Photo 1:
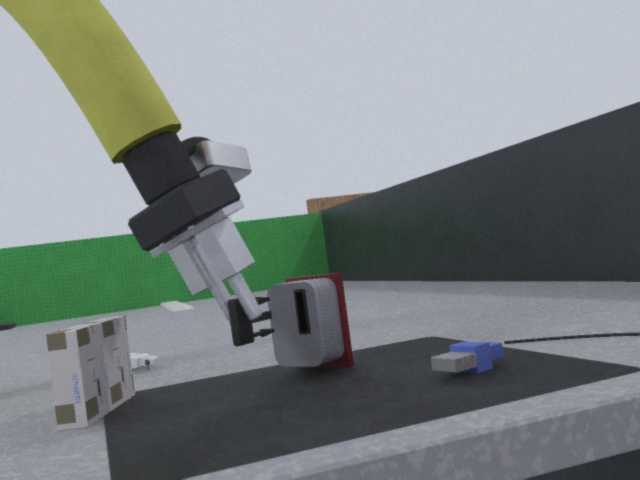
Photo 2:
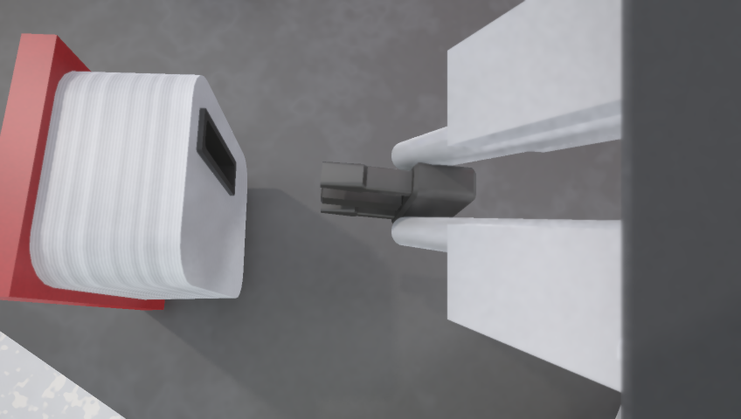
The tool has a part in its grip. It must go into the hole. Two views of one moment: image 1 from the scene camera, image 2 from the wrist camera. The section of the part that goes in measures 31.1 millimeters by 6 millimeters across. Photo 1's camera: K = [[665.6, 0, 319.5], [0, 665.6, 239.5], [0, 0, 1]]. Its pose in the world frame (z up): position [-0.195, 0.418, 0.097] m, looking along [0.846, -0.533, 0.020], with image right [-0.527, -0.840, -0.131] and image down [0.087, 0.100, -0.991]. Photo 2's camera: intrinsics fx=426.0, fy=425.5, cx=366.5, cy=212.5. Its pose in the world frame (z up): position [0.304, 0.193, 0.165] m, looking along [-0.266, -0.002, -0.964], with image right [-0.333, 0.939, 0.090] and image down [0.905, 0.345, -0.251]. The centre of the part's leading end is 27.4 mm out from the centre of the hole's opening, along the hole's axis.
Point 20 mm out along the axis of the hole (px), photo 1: [285, 315]
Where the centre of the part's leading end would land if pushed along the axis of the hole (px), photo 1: [291, 309]
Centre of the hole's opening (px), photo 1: [301, 311]
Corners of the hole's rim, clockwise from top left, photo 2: [206, 118], [234, 166], [233, 188], [204, 146]
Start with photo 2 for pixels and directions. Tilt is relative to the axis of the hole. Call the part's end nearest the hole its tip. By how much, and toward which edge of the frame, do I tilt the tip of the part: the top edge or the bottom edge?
5° toward the bottom edge
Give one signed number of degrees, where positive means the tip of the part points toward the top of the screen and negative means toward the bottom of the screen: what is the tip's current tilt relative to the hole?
5
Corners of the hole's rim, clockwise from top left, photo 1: [295, 292], [302, 291], [307, 331], [300, 332]
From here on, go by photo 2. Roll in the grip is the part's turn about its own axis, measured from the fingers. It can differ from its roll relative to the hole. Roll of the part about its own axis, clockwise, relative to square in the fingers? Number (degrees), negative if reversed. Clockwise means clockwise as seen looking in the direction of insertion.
14
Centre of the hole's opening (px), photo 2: [222, 157]
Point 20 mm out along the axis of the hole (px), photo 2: [295, 158]
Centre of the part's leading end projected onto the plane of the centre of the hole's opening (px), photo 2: [217, 189]
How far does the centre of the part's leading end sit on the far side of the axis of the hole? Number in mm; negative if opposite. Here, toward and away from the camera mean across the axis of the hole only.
-6
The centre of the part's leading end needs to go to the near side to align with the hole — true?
No
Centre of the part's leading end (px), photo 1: [269, 314]
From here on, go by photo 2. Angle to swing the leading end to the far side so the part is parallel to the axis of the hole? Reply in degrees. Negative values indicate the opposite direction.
-1
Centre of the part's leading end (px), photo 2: [321, 189]
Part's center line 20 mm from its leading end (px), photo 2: [394, 196]
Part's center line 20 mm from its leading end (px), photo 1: [250, 319]
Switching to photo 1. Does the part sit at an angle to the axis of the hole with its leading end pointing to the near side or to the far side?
Near side
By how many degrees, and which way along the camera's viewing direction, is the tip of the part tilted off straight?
5° toward the camera
